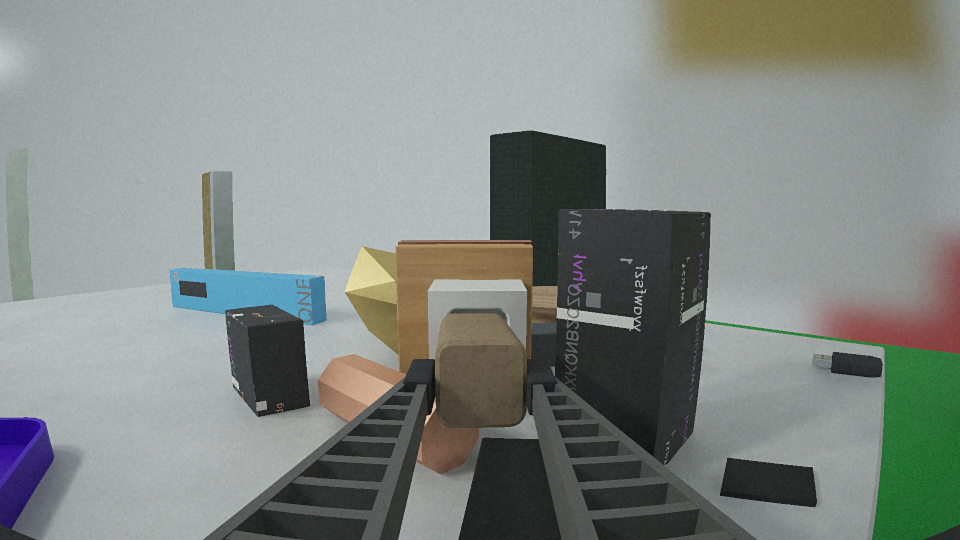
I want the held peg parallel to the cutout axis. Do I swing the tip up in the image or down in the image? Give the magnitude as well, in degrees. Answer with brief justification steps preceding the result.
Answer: Tip at [473, 345]
50 mm back along its center line: [480, 378]
If it were straight, that would be at [470, 395]
The difference has a component of 16.1 px up in the image
At about 3.54 px/mm, that's 16.1 / 3.54 = 4.5 mm
Its tail end leans asin(4.5 / 50) = 5° that way, so its tip points down in the image
So: Up, 5 degrees

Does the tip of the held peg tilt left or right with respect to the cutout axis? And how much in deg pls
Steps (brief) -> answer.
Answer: Tip at [473, 345]
50 mm back along its center line: [480, 378]
If it were straight, that would be at [470, 395]
The difference has a component of 9.5 px right
At about 3.8 px/mm, that's 9.5 / 3.8 = 2.5 mm
Its tail end leans asin(2.5 / 50) = 3° that way, so its tip points left
So: Left, 3 degrees

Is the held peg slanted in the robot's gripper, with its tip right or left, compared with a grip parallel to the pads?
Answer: Left

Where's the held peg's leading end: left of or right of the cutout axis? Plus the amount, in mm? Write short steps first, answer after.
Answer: Tip at [473, 345], cutout at [477, 339]
Gap along the axis ≈ 18.4 mm
Pushed straight in, it lands at [473, 332]
Its miss has a component of 3.7 px left
Scale that way ≈ 2.55 px/mm
Offset = 3.7 / 2.55 = 1.5 mm
So: Left, 1.5 mm

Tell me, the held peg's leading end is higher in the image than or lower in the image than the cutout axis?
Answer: Higher

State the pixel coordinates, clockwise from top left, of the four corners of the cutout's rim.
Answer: [446, 309], [507, 309], [507, 367], [447, 367]

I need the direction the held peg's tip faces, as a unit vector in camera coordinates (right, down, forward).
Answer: [-0.05, -0.03, 1.00]

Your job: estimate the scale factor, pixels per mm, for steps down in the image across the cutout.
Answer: 2.5

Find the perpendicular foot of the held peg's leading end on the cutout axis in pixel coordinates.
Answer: [477, 352]
